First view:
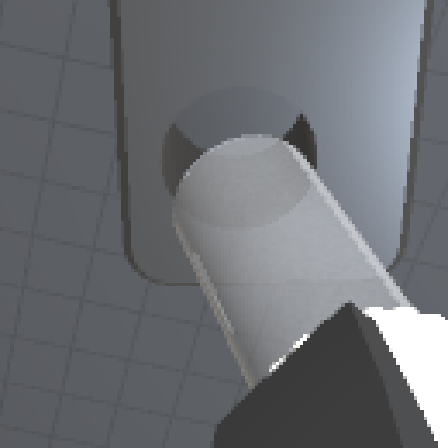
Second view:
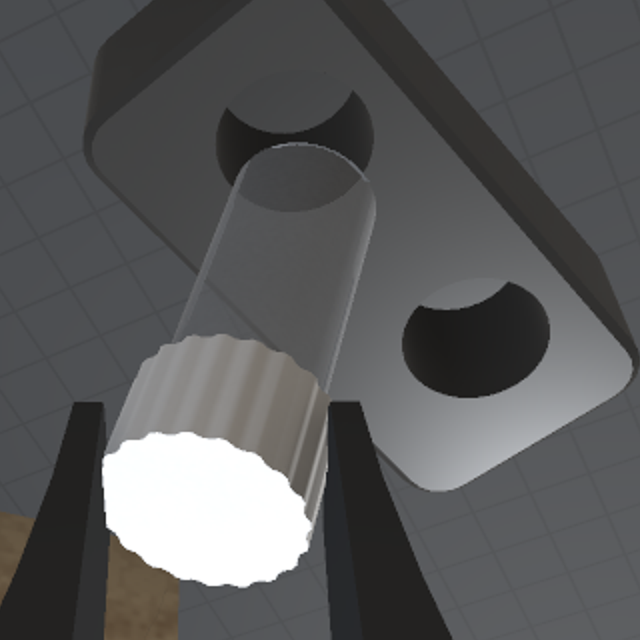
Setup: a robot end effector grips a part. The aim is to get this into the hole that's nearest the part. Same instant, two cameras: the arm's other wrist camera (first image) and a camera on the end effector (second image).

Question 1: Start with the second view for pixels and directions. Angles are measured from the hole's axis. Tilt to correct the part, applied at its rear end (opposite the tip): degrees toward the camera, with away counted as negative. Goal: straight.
5°
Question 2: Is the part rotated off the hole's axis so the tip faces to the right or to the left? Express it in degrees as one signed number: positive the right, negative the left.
15
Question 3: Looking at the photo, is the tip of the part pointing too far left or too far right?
It's pointing too far right.
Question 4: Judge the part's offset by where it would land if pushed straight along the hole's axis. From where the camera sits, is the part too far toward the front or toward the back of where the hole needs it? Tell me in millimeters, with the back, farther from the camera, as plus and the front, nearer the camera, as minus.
+1 mm
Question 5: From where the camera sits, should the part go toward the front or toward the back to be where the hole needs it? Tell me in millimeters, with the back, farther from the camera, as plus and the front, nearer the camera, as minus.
-1 mm
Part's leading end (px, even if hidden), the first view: (241, 198)
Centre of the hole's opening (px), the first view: (238, 160)
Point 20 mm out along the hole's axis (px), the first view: (242, 233)
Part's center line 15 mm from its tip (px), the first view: (280, 264)
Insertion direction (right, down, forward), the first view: [0.06, -0.57, 0.82]
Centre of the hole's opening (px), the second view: (294, 143)
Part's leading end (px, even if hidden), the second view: (305, 199)
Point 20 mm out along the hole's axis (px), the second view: (302, 218)
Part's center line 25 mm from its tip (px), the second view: (262, 326)
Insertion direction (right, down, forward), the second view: [0.07, -0.59, 0.81]
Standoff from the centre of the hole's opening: 13 mm
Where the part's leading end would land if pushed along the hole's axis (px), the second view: (299, 149)
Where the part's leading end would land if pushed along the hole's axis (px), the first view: (239, 152)
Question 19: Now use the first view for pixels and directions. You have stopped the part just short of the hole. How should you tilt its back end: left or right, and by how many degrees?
Left, 15°
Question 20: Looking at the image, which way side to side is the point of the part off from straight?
Left
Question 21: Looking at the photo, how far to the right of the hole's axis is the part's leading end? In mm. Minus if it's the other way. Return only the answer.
0
